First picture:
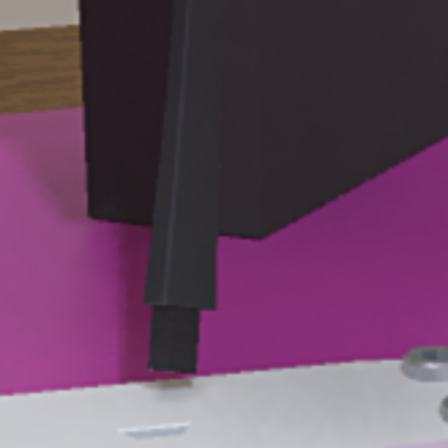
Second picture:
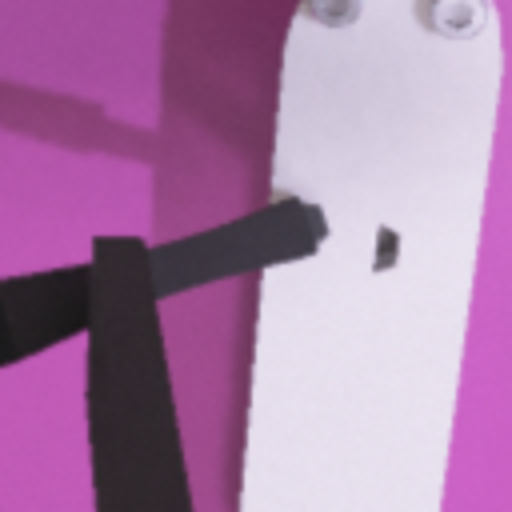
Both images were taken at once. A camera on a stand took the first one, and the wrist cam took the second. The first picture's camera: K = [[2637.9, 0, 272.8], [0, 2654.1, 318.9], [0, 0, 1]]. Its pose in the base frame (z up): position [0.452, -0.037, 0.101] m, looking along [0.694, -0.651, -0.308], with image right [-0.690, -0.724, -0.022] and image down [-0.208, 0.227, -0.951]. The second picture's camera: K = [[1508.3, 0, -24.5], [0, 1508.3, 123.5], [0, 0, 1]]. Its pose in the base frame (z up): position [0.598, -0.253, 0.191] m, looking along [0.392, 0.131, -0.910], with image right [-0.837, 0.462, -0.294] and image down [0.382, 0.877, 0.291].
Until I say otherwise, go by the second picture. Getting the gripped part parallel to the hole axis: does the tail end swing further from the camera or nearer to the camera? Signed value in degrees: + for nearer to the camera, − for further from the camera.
-9
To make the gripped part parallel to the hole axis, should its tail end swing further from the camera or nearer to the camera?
Further
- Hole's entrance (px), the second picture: (386, 249)
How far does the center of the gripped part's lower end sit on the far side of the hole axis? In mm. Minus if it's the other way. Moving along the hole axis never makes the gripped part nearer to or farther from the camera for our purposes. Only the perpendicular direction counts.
-3.1
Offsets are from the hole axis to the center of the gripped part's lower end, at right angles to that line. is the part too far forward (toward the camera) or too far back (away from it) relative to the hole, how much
too far forward, 3.1 mm
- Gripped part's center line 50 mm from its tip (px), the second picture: (105, 289)
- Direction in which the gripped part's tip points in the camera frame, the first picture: [-0.06, 1.00, -0.06]
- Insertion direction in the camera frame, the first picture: [0.02, 0.95, 0.31]
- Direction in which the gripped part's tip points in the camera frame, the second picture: [0.59, -0.08, 0.81]
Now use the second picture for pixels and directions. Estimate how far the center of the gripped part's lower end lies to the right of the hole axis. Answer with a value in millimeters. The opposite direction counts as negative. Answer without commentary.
-8.4
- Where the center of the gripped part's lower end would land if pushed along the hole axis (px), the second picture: (320, 213)
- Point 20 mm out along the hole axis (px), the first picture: (148, 230)
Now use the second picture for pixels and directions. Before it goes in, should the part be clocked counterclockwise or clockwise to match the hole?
clockwise
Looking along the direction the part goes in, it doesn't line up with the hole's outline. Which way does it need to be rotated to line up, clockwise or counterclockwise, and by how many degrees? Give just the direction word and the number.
clockwise 30
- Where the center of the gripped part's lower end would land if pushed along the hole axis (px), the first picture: (177, 400)
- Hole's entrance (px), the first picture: (156, 431)
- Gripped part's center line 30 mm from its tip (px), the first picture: (195, 71)
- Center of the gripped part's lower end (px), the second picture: (318, 221)
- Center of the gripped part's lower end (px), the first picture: (176, 372)
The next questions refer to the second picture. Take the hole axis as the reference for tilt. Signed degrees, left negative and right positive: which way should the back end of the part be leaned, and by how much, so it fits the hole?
+20°
